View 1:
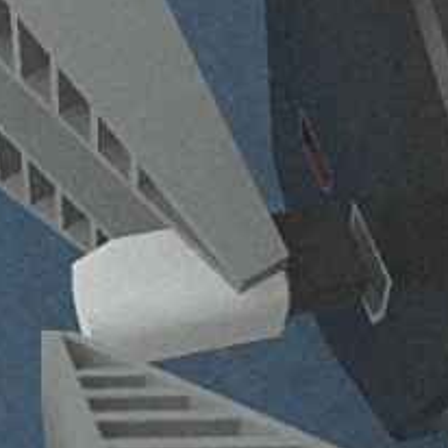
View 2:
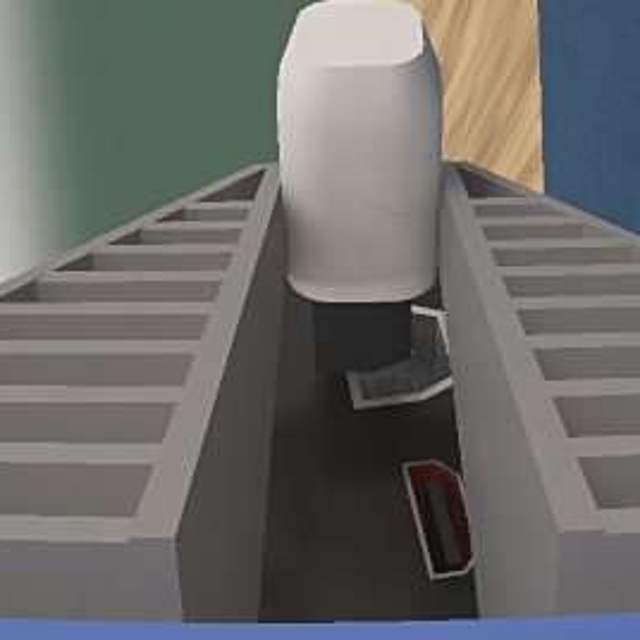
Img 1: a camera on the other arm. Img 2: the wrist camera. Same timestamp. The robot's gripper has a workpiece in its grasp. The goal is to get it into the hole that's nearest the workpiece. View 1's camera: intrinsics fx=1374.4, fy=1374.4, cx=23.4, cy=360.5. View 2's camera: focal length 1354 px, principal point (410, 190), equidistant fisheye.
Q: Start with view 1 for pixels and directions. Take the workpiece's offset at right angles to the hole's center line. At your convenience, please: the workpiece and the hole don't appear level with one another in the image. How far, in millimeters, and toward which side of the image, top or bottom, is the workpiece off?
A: Toward the top, 2.0 mm

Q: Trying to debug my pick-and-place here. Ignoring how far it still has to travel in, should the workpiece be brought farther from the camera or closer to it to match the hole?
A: Farther
